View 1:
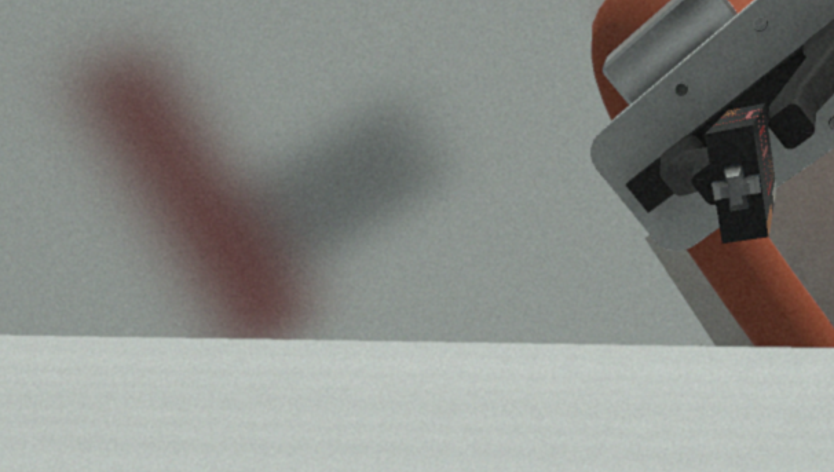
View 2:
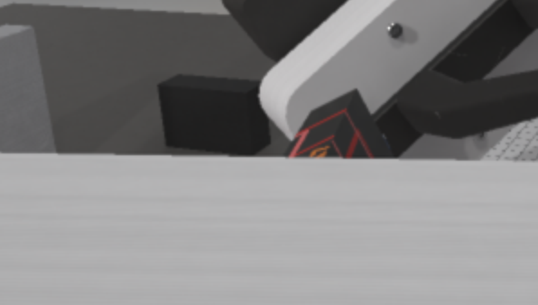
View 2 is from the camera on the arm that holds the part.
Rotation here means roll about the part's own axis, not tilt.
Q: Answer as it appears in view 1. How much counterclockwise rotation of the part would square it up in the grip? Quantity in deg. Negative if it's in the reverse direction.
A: 28
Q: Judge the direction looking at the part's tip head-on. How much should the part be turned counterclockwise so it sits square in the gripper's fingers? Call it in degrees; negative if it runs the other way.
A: 28
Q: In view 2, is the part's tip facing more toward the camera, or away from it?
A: away
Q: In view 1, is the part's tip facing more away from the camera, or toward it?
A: toward
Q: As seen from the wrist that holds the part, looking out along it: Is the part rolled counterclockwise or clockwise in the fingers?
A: counterclockwise
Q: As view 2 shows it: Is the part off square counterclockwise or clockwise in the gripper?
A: counterclockwise
